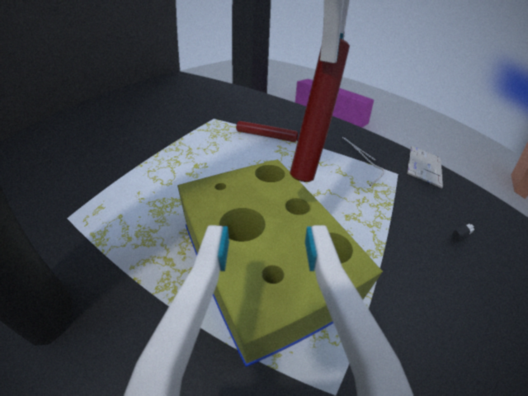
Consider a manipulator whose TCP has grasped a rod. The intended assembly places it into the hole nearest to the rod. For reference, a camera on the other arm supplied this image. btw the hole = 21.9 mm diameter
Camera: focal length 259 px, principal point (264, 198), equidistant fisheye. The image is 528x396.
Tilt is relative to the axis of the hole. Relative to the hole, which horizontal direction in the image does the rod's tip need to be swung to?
Right
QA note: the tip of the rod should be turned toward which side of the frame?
Right
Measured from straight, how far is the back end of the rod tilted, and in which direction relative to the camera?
16.8°, away from the camera
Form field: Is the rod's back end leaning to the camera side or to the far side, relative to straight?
The back end leans 16.8° to the far side.
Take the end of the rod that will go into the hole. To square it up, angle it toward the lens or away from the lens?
Away from the lens
